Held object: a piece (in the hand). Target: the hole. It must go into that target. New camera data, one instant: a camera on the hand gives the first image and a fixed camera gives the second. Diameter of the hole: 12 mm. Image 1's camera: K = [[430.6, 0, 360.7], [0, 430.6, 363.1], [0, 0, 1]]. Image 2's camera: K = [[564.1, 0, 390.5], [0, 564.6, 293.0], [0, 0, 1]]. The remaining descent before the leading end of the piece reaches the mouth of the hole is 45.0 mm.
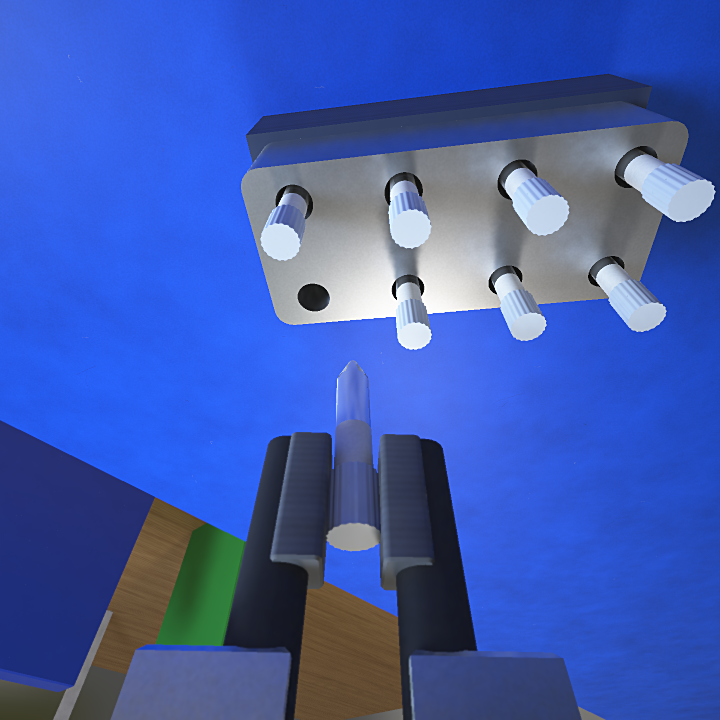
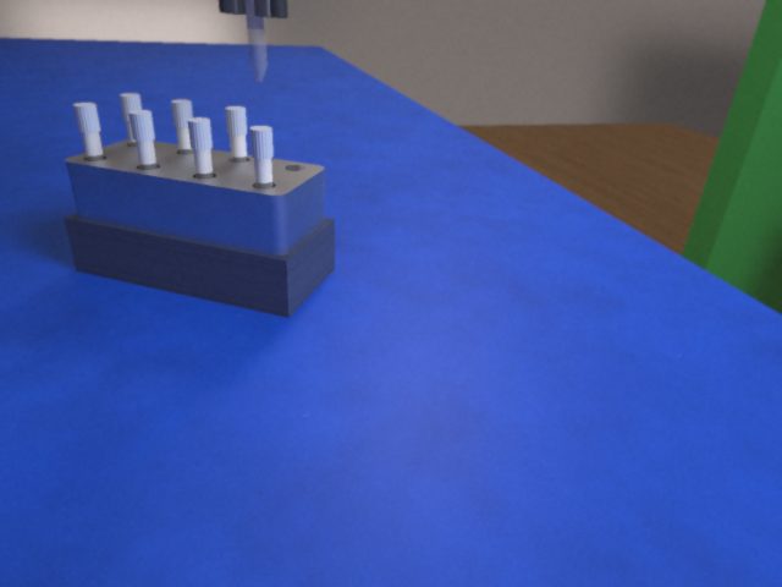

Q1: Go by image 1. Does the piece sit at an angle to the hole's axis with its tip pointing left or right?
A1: Left

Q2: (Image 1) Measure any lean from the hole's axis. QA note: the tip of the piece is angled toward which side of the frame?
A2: Left

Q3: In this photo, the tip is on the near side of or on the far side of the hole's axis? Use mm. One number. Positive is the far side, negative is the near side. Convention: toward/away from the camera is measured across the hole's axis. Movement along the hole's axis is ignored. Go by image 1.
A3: -8

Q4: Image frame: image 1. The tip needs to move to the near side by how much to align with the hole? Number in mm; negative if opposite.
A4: -8
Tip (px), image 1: (352, 363)
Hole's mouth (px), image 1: (313, 297)
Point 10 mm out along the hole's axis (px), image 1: (311, 312)
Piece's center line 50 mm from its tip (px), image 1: (354, 530)
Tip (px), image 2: (259, 81)
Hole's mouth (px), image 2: (294, 167)
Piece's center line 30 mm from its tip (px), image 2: (255, 18)
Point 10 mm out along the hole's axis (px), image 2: (293, 150)
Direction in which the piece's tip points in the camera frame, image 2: [-0.03, 0.88, 0.47]
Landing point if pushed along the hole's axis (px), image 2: (264, 166)
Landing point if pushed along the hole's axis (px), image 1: (355, 283)

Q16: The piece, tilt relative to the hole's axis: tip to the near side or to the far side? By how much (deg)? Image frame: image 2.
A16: Near side, 1°

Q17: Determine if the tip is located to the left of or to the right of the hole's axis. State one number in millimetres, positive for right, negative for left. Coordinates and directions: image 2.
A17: -16

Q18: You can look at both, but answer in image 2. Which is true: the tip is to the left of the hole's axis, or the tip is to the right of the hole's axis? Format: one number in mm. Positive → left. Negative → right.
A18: 16

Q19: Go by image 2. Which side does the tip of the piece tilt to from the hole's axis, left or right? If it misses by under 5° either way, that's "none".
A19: none

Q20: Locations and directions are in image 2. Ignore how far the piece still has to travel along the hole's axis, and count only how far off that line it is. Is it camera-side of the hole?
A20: No.

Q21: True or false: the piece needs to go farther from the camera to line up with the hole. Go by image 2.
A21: False
